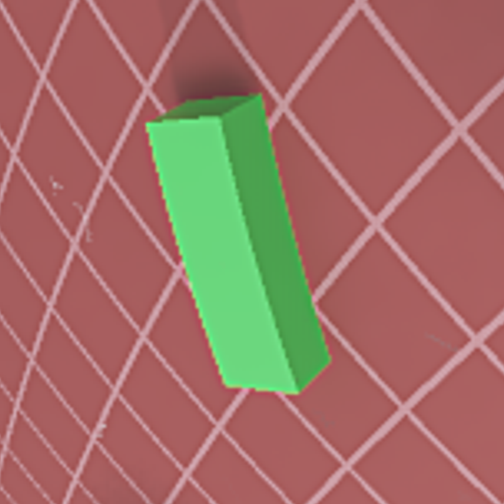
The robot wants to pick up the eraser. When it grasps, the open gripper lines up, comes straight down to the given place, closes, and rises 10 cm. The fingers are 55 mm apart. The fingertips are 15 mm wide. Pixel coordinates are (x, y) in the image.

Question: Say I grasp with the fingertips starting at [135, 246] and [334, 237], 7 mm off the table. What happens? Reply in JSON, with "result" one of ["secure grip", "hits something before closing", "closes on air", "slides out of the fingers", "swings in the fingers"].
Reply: {"result": "secure grip"}
